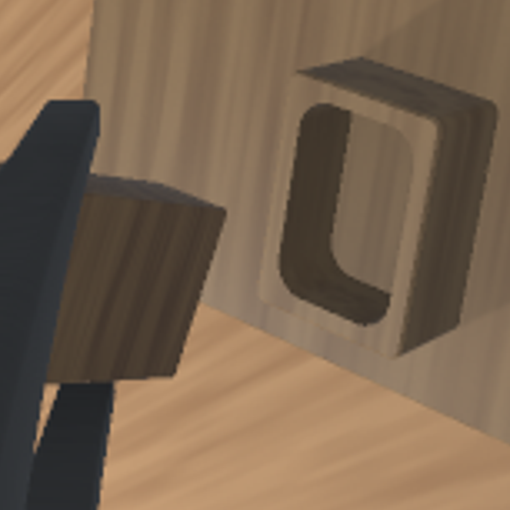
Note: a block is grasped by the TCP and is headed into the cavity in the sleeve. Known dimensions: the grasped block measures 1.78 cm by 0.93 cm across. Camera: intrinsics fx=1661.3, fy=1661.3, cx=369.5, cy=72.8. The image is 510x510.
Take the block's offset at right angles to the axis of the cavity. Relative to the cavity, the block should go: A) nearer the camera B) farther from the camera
B
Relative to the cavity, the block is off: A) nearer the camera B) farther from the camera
A
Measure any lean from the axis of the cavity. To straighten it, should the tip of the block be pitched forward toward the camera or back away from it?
The tip should be pitched forward toward the camera.
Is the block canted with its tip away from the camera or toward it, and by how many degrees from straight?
Tip away from the camera, 13°
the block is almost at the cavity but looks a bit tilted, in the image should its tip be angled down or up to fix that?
its tip should be angled up.
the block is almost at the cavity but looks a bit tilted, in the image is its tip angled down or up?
its tip is angled down.
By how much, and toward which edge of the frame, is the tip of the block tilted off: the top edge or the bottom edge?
12° toward the bottom edge
